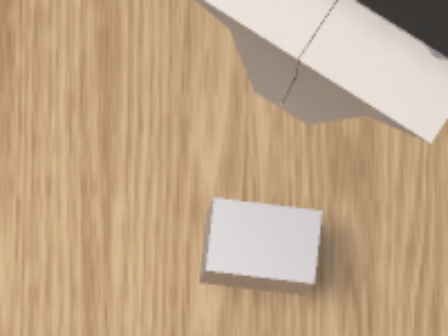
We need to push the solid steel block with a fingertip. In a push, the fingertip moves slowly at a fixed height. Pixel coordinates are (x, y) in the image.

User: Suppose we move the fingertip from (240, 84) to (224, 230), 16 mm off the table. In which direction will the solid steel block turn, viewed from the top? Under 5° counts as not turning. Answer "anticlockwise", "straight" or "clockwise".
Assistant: anticlockwise
